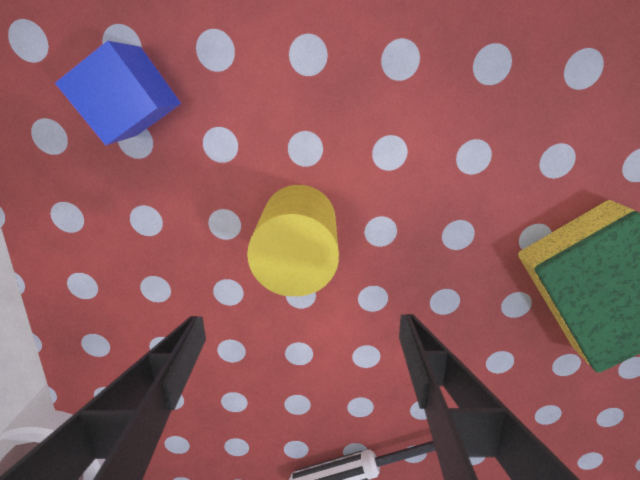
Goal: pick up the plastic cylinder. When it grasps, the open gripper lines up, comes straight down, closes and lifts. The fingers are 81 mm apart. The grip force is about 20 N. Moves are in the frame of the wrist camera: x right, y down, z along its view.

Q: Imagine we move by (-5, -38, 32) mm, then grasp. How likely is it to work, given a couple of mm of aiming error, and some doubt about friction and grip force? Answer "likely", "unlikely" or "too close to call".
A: too close to call

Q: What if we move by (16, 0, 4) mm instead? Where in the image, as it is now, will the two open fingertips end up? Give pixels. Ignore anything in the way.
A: (245, 325) and (435, 323)

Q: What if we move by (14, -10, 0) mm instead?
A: (238, 302) and (433, 300)

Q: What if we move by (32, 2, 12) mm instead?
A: (283, 326) and (464, 324)

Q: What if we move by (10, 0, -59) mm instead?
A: (174, 378) and (483, 376)
